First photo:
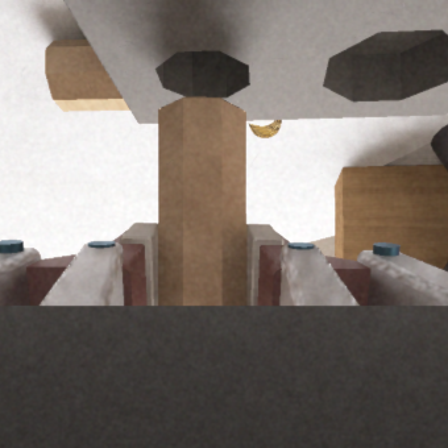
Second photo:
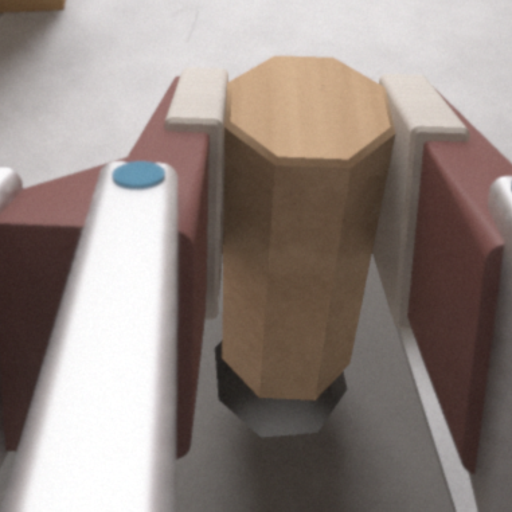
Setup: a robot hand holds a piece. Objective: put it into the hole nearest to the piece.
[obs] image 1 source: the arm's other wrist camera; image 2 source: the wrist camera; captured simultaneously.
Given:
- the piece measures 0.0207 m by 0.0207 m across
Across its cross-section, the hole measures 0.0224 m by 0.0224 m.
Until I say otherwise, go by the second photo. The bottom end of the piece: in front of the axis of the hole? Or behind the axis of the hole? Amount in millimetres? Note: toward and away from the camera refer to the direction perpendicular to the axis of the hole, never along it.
0.4 mm in front
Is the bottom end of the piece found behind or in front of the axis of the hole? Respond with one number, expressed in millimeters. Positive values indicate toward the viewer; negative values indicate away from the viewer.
+0.4
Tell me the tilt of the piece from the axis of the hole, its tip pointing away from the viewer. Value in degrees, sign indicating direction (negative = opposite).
0
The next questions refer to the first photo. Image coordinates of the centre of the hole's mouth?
[204, 77]
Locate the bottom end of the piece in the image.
[202, 115]
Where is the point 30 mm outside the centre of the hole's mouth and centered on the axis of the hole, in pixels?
[204, 197]
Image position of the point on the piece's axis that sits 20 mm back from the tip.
[202, 196]
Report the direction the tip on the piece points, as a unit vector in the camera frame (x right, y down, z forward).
[0.00, -1.00, 0.04]
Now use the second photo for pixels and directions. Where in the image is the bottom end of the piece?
[285, 338]
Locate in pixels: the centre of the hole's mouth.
[279, 368]
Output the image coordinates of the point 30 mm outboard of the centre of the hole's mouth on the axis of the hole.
[289, 260]
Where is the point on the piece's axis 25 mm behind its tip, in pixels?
[294, 241]
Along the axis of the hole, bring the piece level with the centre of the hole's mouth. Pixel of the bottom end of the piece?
[281, 370]
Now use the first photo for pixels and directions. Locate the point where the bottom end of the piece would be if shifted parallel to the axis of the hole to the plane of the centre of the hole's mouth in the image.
[202, 76]
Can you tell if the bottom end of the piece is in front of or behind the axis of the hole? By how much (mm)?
0.4 mm in front
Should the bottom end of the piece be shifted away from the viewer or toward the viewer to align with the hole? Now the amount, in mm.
0.4 mm away
